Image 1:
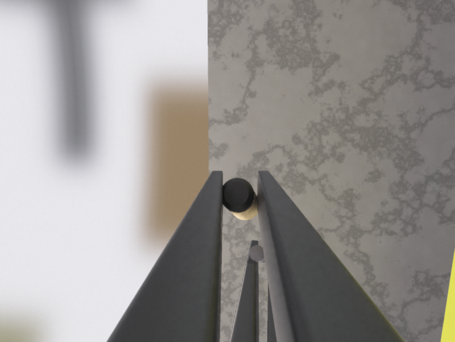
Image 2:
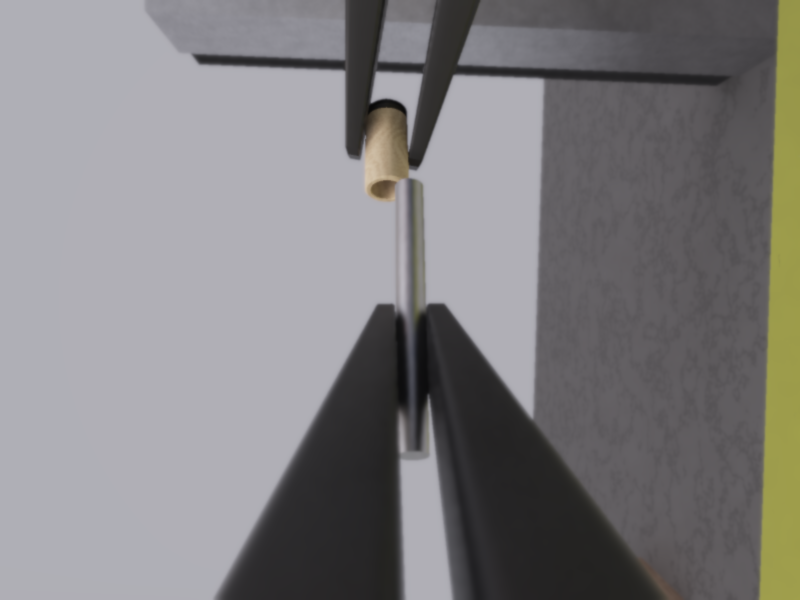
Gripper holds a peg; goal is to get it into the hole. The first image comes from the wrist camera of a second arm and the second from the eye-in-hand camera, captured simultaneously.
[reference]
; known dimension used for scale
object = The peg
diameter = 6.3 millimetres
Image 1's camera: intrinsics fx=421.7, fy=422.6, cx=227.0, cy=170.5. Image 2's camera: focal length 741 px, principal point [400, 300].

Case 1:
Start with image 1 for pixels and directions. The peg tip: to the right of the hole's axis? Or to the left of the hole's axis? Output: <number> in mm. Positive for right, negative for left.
3.2

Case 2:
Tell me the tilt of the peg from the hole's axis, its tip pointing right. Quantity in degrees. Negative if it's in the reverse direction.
1

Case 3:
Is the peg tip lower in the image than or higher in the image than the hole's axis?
lower

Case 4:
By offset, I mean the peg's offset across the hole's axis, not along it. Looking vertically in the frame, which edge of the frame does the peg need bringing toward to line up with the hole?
The top edge
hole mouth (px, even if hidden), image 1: [245, 205]
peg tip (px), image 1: [257, 253]
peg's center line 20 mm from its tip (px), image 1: [260, 254]
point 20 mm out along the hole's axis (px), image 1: [250, 212]
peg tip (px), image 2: [409, 186]
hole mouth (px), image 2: [387, 190]
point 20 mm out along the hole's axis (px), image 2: [387, 259]
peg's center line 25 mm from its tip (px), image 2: [410, 285]
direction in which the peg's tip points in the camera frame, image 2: [0.00, -0.89, 0.46]
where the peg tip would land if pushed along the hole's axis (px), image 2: [408, 146]
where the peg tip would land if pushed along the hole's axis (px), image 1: [254, 252]
